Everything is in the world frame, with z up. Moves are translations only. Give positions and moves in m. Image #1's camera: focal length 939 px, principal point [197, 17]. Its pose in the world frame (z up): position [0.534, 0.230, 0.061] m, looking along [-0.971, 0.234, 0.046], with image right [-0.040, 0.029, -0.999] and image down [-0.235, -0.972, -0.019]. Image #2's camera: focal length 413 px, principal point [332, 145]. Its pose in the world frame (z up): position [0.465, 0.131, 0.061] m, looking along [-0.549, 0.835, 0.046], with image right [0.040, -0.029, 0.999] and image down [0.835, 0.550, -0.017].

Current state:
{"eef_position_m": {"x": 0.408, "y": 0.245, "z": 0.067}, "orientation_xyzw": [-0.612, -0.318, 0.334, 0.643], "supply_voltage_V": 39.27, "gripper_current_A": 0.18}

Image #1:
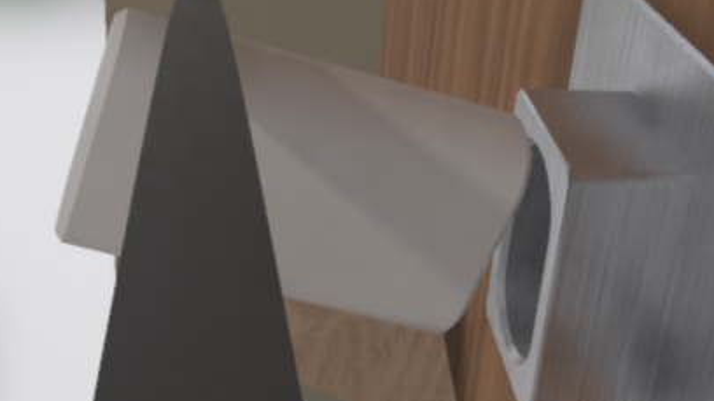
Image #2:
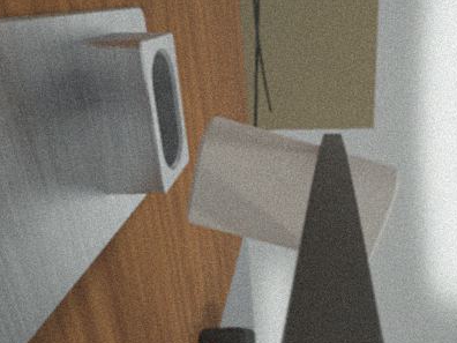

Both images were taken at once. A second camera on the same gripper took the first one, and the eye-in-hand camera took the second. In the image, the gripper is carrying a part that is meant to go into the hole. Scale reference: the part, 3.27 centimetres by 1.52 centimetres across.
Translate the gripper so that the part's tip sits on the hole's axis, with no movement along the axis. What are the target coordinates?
{"x": 0.389, "y": 0.242, "z": 0.067}
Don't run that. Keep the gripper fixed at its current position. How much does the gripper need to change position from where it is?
{"x": 0.000, "y": 0.000, "z": 0.000}
